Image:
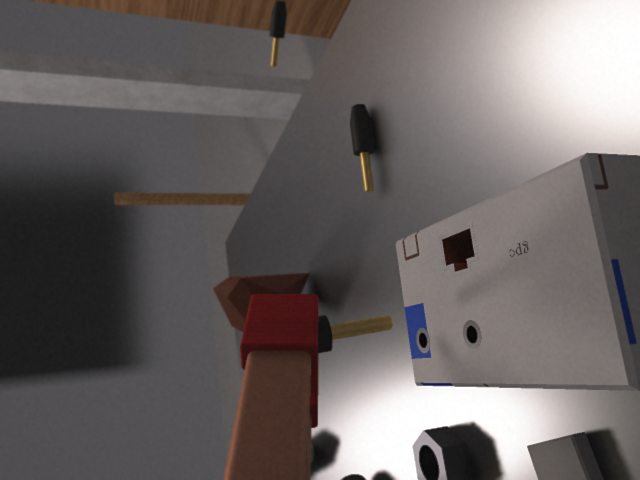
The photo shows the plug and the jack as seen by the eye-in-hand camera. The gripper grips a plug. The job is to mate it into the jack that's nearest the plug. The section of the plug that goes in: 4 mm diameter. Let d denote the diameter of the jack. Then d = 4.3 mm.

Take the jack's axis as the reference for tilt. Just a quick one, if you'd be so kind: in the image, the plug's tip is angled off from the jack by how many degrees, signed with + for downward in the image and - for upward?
-4°
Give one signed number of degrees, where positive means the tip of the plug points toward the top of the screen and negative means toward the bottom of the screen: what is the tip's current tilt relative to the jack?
4
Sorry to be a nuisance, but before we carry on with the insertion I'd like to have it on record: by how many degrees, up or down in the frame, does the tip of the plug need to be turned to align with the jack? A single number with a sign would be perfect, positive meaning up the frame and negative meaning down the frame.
-4°
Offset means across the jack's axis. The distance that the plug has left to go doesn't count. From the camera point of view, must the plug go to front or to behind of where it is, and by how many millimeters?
To behind, 2.1 mm
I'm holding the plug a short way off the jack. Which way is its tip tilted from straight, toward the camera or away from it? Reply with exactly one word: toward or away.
toward
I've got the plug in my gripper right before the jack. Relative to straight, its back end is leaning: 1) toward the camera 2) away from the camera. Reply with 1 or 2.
2
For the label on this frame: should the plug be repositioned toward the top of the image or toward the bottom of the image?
Bottom
